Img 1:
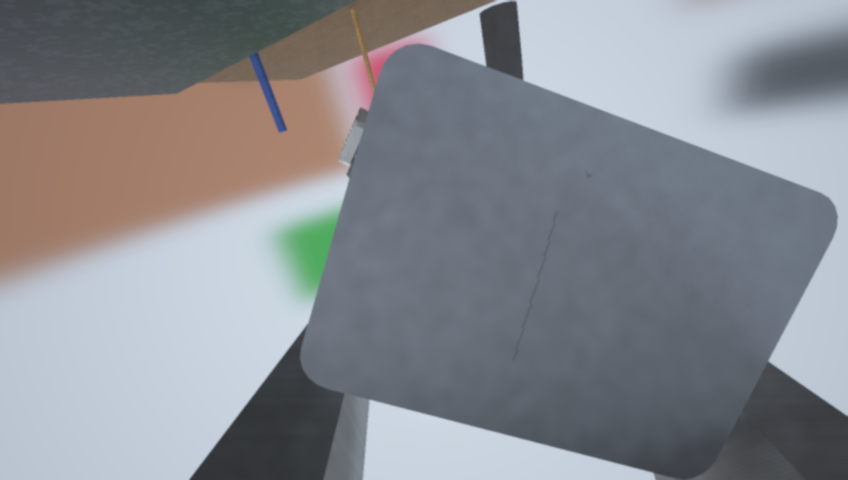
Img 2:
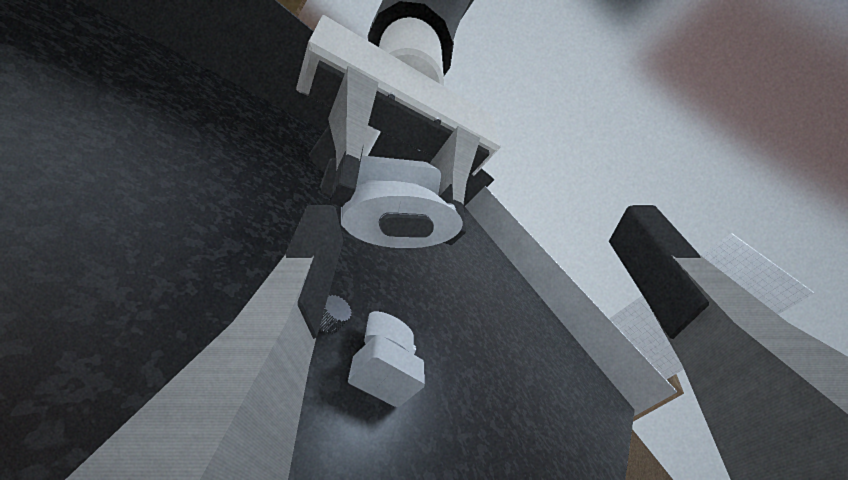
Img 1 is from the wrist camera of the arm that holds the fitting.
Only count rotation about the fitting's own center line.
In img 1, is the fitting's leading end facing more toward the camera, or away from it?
away
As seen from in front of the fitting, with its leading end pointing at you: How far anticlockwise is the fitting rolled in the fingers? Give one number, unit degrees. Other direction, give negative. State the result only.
+18
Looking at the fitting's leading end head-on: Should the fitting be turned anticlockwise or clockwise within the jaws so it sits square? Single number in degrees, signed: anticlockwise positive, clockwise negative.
-18
